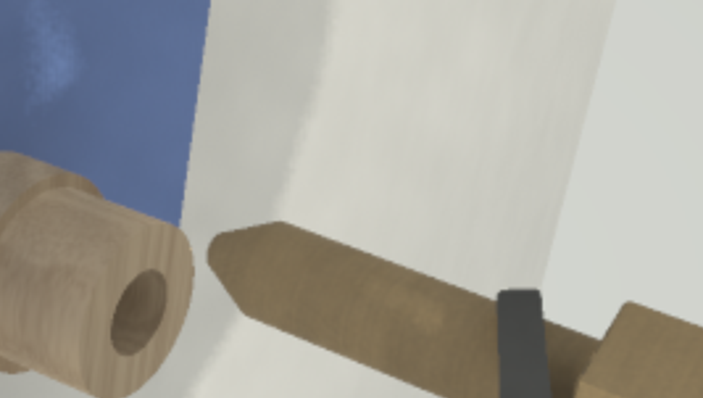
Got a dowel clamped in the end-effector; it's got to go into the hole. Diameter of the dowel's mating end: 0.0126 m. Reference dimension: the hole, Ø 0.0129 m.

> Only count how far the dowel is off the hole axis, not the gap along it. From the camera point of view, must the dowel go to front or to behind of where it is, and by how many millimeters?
To behind, 13.7 mm

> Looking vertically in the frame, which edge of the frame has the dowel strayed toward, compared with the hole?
The top edge

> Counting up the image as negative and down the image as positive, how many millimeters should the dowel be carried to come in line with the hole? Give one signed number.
+11.4 mm

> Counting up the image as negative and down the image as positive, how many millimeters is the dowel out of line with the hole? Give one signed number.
-11.4 mm

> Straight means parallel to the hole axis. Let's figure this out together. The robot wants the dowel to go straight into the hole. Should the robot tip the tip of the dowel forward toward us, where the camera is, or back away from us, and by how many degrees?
Forward toward us, 4 degrees.

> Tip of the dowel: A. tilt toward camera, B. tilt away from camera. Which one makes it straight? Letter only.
A

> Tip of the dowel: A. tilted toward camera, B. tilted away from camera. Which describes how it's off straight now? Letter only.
B
